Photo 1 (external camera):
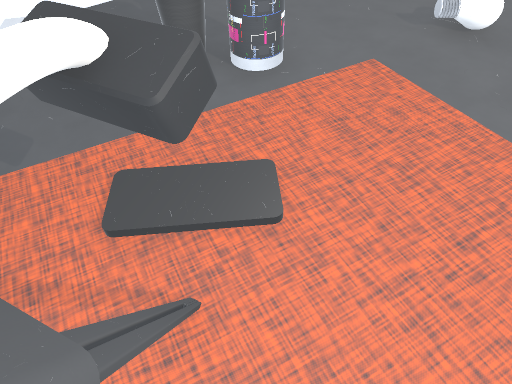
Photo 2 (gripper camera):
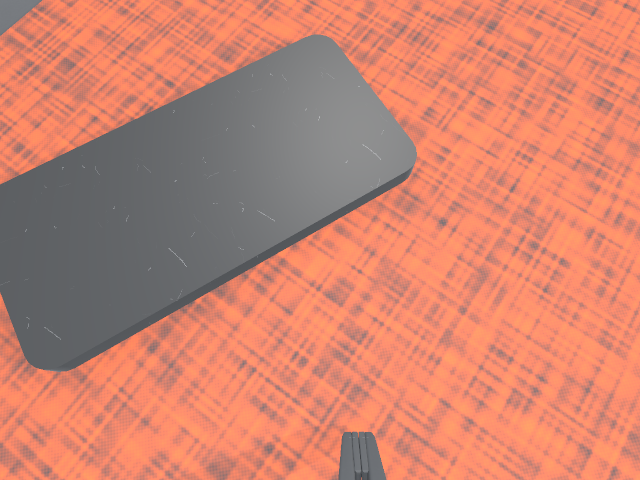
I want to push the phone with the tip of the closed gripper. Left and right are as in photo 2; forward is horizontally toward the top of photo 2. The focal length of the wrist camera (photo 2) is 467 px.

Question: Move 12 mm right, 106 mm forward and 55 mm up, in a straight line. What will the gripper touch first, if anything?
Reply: Nothing

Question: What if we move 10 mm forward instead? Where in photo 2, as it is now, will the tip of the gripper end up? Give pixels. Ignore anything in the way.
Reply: (356, 402)

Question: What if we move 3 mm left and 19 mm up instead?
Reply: (350, 441)
